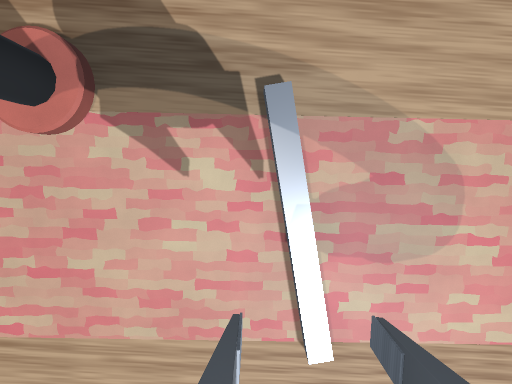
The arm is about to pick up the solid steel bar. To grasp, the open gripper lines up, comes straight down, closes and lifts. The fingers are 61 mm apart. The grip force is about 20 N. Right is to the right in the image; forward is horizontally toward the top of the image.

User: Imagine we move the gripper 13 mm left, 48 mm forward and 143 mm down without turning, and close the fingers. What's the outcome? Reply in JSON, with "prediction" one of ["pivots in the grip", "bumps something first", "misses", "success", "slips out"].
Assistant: {"prediction": "bumps something first"}

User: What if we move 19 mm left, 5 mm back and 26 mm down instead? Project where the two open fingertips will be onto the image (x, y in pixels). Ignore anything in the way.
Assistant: (209, 311) and (318, 314)

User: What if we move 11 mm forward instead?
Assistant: (242, 305) and (371, 308)

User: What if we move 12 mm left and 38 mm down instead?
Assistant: (224, 293) and (326, 296)

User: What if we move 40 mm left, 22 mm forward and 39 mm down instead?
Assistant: (176, 257) and (279, 259)
